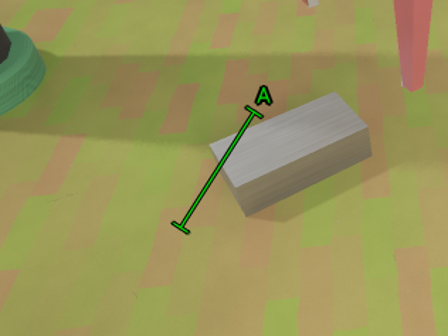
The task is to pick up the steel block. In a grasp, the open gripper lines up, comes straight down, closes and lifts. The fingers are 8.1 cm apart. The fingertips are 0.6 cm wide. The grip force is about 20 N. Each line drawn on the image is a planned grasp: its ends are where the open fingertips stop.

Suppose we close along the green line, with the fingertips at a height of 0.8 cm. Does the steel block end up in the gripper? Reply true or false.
false
